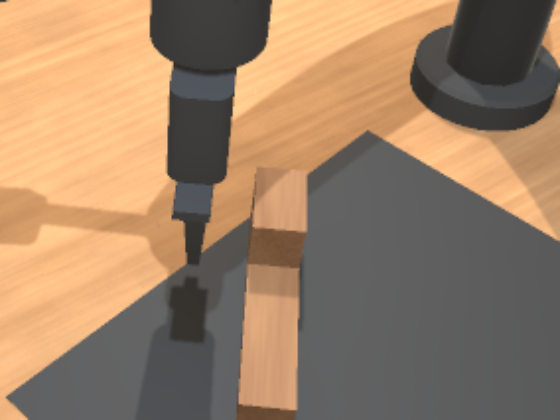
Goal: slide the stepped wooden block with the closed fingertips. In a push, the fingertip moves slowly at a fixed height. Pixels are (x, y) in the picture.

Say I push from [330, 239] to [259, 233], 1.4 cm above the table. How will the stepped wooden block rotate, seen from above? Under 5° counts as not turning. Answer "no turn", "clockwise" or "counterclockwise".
counterclockwise
